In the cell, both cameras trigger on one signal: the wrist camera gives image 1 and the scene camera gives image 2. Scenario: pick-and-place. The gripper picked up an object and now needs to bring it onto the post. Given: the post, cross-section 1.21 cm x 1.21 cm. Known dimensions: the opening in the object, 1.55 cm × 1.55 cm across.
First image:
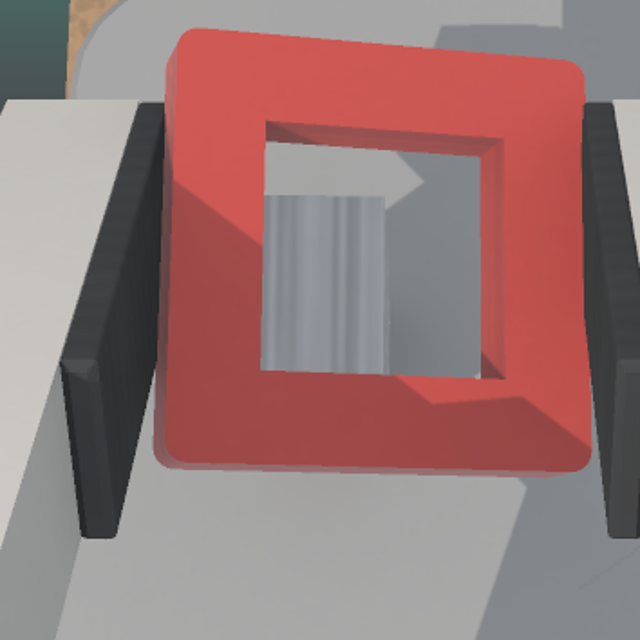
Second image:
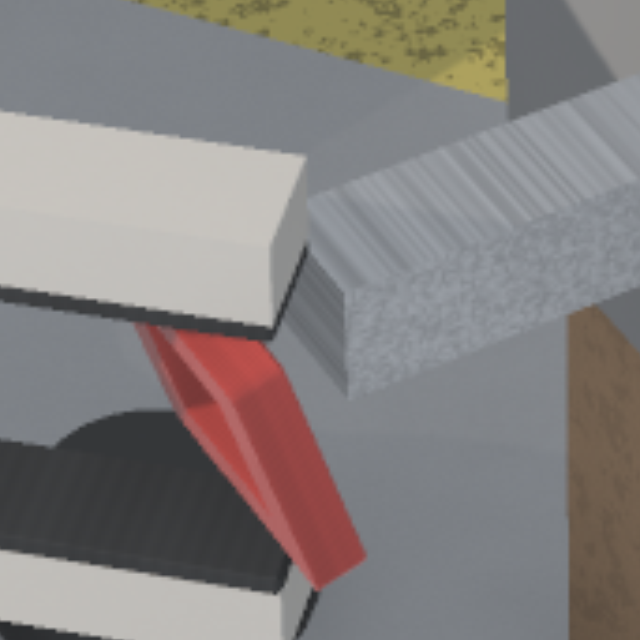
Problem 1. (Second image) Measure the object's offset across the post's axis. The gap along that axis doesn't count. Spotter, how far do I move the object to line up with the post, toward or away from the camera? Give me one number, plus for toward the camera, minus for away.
+3.4 mm
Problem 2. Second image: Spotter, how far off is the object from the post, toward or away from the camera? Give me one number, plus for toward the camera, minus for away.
-3.4 mm
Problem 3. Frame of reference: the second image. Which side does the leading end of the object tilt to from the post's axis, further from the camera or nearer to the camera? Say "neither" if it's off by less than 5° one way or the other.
Nearer
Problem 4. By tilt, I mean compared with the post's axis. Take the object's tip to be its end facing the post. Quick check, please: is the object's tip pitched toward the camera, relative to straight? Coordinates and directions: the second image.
Yes
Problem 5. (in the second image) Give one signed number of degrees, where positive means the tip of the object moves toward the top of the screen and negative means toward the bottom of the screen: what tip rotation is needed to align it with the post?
-11
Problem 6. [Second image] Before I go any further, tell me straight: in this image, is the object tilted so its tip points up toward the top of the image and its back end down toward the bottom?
Yes
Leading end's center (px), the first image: (366, 265)
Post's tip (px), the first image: (293, 283)
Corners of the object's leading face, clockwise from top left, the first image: (165, 49), (558, 82), (564, 478), (151, 469)
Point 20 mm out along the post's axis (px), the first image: (273, 223)
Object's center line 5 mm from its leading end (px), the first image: (385, 250)
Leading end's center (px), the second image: (252, 374)
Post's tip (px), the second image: (311, 305)
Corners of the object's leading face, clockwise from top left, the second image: (133, 184), (284, 367), (371, 564), (223, 381)
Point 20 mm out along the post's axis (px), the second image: (98, 387)
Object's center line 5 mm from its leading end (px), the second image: (202, 406)
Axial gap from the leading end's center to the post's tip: 5.9 mm
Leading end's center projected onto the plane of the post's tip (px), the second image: (314, 350)
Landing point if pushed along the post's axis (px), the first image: (367, 281)
